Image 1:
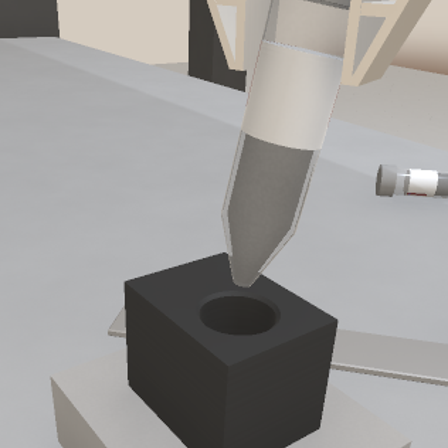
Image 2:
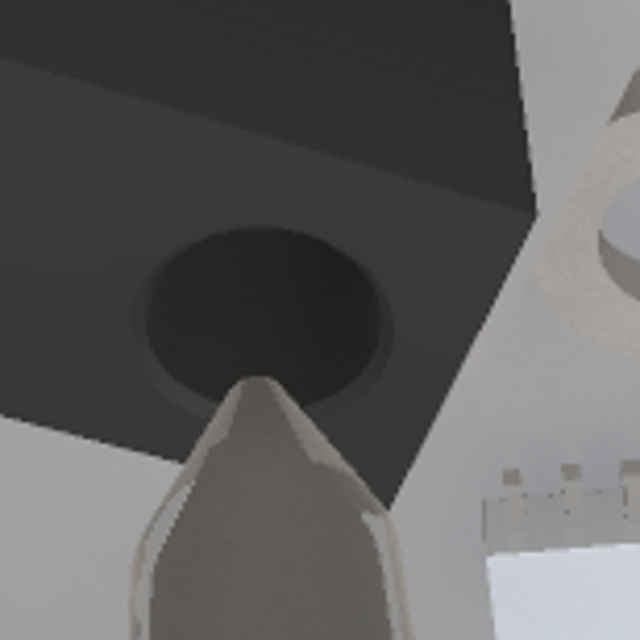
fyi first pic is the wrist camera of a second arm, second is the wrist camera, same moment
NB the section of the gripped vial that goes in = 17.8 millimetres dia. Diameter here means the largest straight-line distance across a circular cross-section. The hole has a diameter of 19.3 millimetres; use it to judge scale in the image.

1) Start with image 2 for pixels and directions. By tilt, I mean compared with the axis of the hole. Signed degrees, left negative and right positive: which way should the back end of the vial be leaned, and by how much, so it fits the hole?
-6°

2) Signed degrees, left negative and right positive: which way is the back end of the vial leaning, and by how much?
+6°

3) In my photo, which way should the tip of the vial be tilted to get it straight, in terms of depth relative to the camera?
Toward the camera

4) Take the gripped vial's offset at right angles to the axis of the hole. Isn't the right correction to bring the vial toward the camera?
No

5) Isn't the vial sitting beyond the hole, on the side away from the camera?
No
